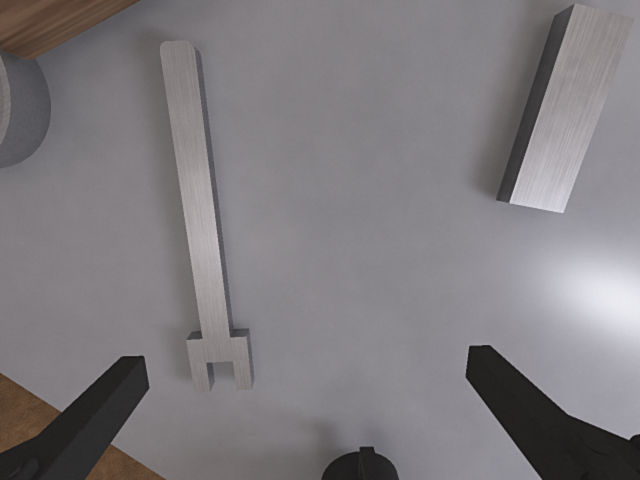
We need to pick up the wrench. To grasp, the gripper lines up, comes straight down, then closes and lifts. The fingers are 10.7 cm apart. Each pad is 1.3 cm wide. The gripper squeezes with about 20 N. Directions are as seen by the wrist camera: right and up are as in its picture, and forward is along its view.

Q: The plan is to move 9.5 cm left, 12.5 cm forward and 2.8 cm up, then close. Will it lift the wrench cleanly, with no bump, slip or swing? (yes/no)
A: yes

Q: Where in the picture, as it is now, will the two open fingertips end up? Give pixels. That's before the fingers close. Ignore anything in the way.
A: [113, 260] and [259, 258]

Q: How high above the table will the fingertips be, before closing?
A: 0.6 cm
